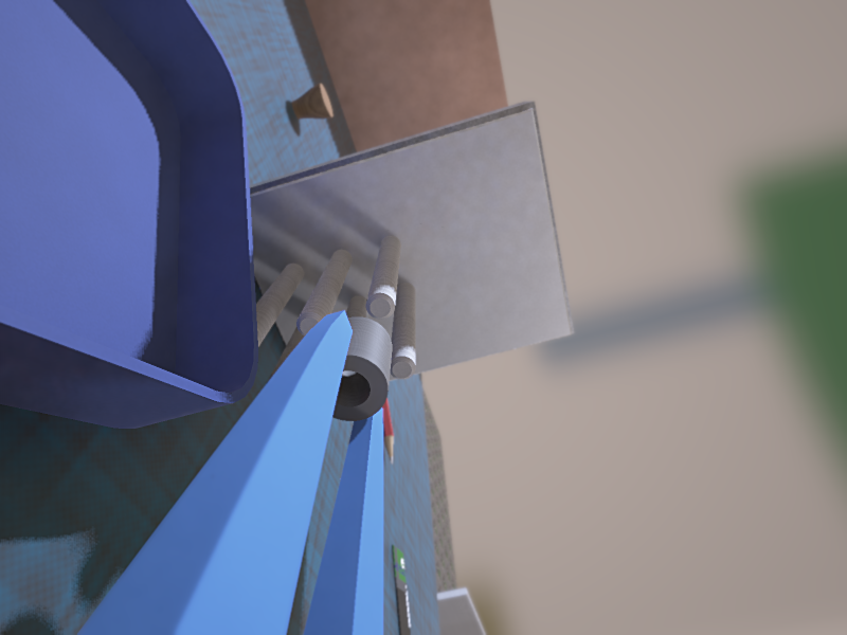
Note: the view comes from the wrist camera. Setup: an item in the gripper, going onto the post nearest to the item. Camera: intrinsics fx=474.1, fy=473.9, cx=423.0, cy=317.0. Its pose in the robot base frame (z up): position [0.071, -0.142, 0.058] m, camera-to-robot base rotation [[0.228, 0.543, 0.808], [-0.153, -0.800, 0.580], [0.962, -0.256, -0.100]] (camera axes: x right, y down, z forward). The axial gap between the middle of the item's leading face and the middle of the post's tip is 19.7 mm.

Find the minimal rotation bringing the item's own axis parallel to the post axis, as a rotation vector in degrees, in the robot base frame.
[0, 0, 0]

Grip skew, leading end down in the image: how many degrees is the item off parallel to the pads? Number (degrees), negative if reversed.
0

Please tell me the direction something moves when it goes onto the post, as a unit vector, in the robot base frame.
[0.51, 0.86, 0.00]

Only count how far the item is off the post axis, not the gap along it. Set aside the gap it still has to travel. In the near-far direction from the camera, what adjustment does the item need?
Move it nearer the camera.

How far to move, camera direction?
3 mm toward the camera.
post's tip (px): [380, 308]
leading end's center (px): [358, 346]
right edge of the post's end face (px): [390, 310]
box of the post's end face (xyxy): [369, 298, 390, 317]
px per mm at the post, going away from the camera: 3.2
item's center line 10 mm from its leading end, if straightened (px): [354, 366]
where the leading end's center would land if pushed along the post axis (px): [366, 314]
